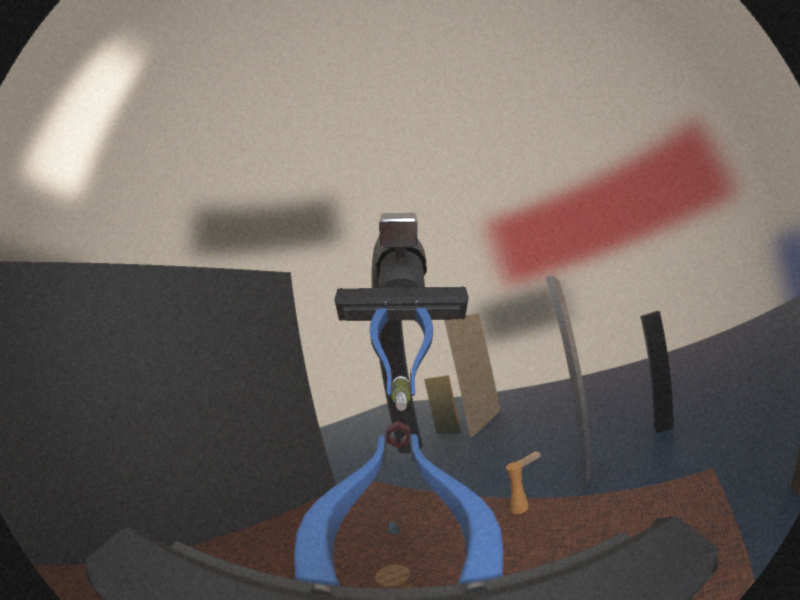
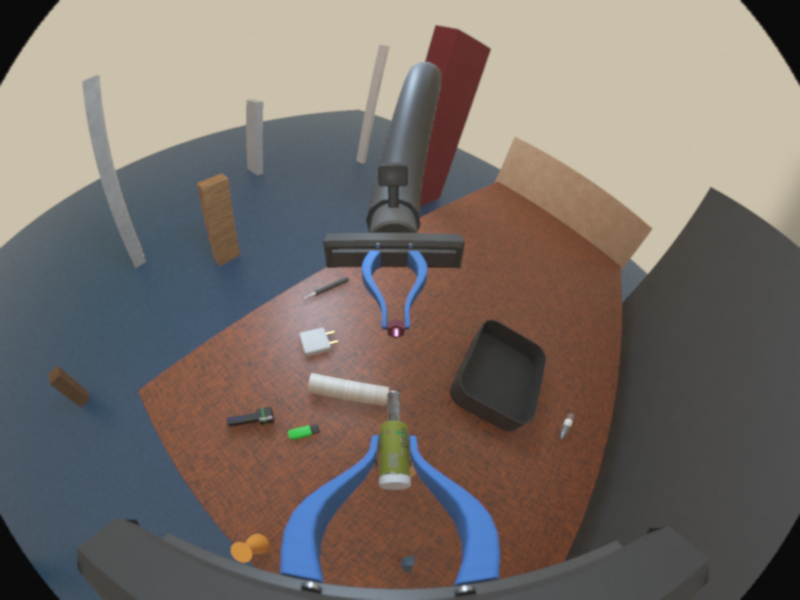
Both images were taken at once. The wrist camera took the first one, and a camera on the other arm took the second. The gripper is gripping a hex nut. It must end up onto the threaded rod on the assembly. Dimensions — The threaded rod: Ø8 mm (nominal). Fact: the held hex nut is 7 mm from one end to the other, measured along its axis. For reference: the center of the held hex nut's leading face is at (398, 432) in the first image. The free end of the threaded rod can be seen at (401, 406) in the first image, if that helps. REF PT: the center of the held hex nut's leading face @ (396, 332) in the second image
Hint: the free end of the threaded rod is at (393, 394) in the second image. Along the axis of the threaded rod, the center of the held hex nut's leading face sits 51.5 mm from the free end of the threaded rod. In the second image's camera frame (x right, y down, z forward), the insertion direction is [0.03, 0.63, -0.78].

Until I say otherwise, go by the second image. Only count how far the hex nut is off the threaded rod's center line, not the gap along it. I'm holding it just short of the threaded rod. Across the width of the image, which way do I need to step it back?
To the left.

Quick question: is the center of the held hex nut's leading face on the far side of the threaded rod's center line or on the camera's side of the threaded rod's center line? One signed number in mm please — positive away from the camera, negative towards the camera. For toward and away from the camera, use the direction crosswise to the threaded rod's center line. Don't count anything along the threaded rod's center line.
-3

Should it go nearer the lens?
No
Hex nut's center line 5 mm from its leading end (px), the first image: (398, 435)
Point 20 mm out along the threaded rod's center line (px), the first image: (401, 416)
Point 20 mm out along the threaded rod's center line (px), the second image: (393, 368)
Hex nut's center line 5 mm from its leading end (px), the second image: (395, 327)
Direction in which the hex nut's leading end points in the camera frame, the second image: [0.01, 0.65, -0.76]
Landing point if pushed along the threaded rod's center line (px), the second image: (397, 391)
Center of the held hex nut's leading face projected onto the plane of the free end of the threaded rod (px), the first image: (398, 402)

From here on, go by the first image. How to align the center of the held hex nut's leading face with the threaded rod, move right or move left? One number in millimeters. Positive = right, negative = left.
2

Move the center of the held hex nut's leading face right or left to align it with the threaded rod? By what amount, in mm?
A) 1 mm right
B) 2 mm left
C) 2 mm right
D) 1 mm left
C
